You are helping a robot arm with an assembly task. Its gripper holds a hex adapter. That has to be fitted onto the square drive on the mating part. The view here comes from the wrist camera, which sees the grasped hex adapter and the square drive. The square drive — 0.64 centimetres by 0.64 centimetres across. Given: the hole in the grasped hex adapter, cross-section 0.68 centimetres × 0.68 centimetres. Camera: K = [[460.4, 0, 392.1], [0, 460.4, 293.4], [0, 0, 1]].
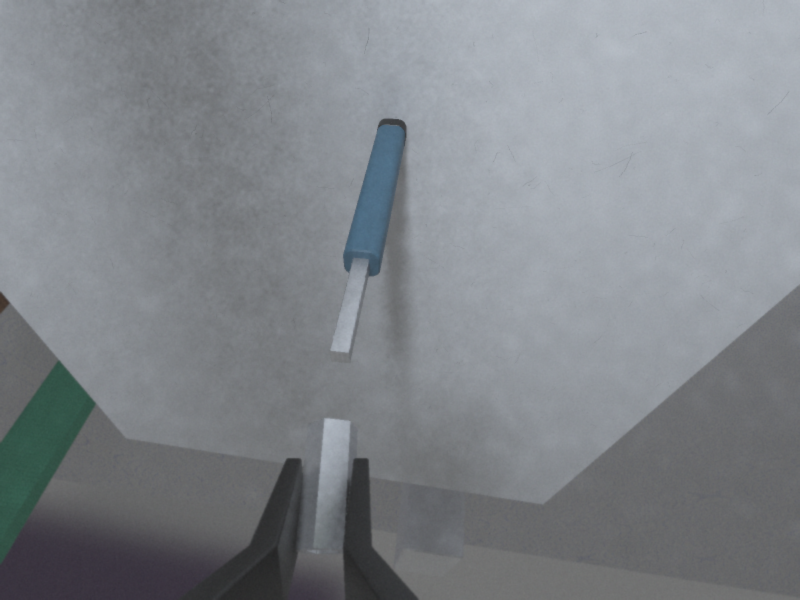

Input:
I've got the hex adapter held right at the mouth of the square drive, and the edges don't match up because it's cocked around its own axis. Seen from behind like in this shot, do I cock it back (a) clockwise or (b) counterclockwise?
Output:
a
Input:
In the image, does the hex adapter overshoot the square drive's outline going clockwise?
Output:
No.
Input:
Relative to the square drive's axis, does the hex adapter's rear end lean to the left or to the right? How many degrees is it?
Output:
8° right
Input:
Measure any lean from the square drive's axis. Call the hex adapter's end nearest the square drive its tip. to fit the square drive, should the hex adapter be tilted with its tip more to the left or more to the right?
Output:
right
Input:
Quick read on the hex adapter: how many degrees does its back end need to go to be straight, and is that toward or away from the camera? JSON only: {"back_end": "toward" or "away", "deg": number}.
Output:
{"back_end": "toward", "deg": 4}
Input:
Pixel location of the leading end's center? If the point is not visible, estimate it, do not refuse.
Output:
[333, 425]
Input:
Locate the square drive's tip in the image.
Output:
[339, 357]
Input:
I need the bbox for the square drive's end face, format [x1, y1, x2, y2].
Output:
[329, 350, 350, 363]
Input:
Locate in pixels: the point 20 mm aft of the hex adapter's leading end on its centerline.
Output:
[327, 499]
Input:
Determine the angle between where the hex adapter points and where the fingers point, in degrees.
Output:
35
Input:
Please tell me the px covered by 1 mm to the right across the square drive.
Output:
3.1
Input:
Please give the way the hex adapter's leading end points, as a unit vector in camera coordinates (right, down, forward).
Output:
[0.00, -0.82, 0.58]
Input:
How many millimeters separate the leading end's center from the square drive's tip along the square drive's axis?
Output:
23 mm
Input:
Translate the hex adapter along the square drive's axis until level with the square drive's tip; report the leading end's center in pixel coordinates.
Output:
[348, 359]
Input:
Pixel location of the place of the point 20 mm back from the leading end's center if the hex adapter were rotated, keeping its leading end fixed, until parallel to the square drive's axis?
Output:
[317, 497]
